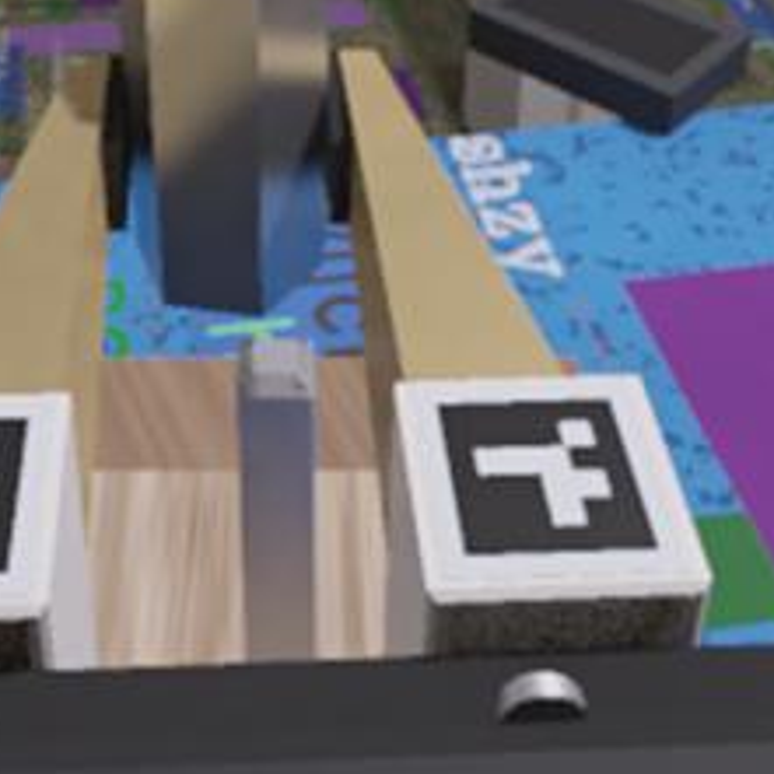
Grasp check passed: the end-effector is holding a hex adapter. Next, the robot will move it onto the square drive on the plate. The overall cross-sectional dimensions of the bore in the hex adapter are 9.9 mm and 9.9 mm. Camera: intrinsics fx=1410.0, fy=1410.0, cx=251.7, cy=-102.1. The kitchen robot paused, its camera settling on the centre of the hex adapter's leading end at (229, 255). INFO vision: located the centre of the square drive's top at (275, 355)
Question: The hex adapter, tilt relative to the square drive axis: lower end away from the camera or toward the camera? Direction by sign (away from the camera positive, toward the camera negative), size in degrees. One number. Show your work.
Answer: Lower end at (229, 255)
30 mm back along its center line: (223, 31)
If it were straight, that would be at (220, 29)
The difference has a component of 2.8 px toward the camera
At about 5.07 px/mm, that's 2.8 / 5.07 = 0.6 mm
Its tail end leans asin(0.6 / 30) = 1° that way, so its lower end points away from the camera
Answer: 1
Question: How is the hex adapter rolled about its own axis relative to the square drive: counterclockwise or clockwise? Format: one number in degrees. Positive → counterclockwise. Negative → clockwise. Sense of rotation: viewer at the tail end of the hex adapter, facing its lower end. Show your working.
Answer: Across its lower end, its midline runs from (149, 275) to (306, 235)
Matched to the square drive, that would run from (146, 254) to (312, 255)
So it's rolled about 21° counterclockwise
Answer: 21
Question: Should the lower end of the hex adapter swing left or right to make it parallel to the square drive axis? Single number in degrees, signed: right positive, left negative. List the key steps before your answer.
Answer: Lower end at (229, 255)
30 mm back along its center line: (223, 31)
If it were straight, that would be at (220, 29)
The difference has a component of 3.2 px right
At about 9.63 px/mm, that's 3.2 / 9.63 = 0.3 mm
Its tail end leans asin(0.3 / 30) = 1° that way, so its lower end points left
Answer: 1
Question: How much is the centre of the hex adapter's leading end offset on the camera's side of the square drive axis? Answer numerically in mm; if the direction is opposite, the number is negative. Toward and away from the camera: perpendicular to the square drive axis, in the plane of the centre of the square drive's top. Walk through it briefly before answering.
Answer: Lower end at (229, 255), square drive at (275, 355)
Gap along the axis ≈ 18.6 mm
Pushed straight on, it lands at (233, 377)
Its miss has a component of 20.5 px toward the camera
Scale that way ≈ 6.15 px/mm
Offset = 20.5 / 6.15 = 3.3 mm
Answer: 3.3
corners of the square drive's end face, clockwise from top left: (244, 332), (306, 332), (307, 379), (242, 379)
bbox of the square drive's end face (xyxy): [242, 332, 307, 379]
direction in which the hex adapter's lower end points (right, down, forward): [0.01, 0.89, 0.46]
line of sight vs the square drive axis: 46°
